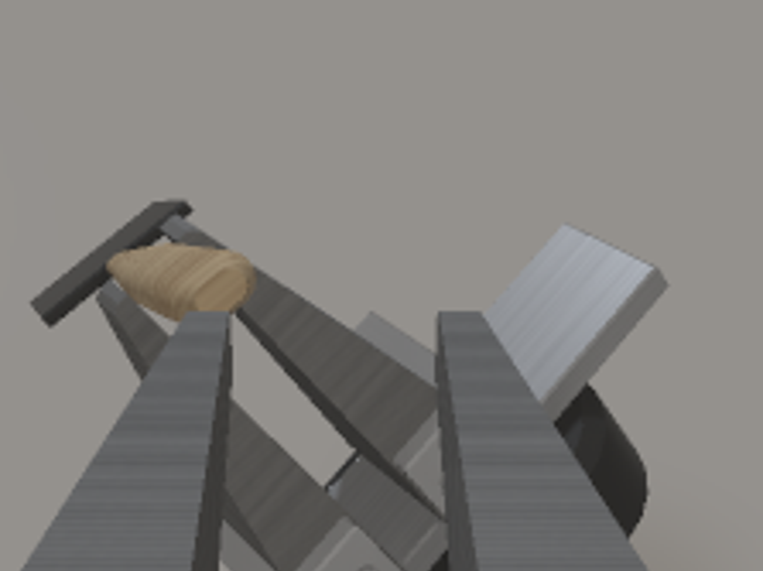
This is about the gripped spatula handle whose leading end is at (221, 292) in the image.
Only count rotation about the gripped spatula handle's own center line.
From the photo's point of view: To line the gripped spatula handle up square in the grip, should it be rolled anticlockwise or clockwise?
anticlockwise
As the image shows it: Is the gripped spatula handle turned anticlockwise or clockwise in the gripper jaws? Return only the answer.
clockwise
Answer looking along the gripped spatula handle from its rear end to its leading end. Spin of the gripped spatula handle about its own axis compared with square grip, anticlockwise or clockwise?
anticlockwise
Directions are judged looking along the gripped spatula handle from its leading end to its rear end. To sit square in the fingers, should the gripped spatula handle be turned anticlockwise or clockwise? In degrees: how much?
anticlockwise, 7°
